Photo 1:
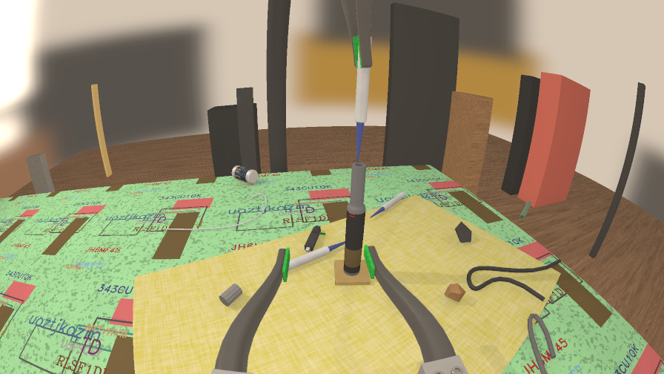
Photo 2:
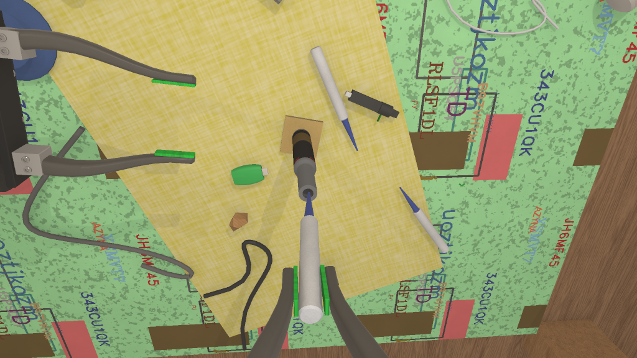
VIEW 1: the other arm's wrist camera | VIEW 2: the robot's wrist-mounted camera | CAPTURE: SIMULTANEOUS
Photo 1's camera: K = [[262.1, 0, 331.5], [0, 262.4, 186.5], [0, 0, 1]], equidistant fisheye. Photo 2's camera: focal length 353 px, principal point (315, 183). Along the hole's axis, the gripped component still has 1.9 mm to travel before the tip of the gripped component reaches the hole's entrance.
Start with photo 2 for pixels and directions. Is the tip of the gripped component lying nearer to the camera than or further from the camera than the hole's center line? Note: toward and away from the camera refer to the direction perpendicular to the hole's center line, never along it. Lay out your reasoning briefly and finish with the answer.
Photo 2: tip at (308, 192), hole at (307, 193)
Photo 1: tip at (357, 162), hole at (359, 164)
Let g be the gap along the axis, d the offset away from photo 2's camera, and s the offset to the right in photo 2
s ≈ 0.7 mm
In photo 2 it looks -0.5 mm out along the axis: 0.46 g + 0.89 d = -0.5
In photo 1 it looks 1.8 mm out along the axis: 0.95 g + 0.13 d + 0.29 s = 1.8
Solving: g = 1.9 mm, d = -1.5 mm
Answer: nearer
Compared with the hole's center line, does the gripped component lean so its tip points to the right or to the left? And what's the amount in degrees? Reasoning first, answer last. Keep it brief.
Tip at (308, 192)
50 mm back along its center line: (309, 229)
If it were straight, that would be at (313, 228)
The difference has a component of 4.1 px to the left
At about 1.6 px/mm, that's 4.1 / 1.6 = 2.6 mm
Its rear end leans asin(2.6 / 50) = 3° that way, so its tip points to the right
Answer: 3 deg right
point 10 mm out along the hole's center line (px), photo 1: (359, 155)
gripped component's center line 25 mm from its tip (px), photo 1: (359, 138)
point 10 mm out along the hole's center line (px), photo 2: (308, 199)
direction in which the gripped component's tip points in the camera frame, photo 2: [-0.02, -0.44, 0.90]
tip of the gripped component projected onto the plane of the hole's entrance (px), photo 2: (308, 191)
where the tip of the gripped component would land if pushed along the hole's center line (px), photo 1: (357, 164)
